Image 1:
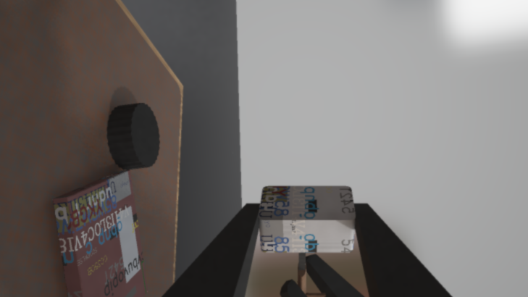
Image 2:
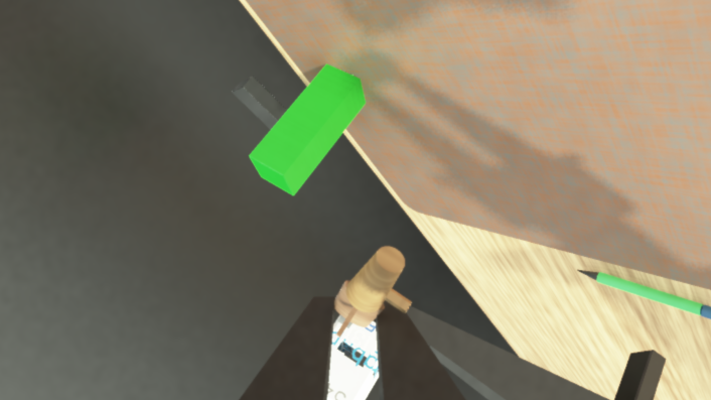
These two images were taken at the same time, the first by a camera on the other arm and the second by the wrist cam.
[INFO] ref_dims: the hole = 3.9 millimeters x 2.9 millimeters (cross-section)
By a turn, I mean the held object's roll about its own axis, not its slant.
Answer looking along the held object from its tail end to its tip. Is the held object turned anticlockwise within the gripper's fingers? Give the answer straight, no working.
No
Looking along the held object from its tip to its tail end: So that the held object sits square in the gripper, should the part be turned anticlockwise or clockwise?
Clockwise
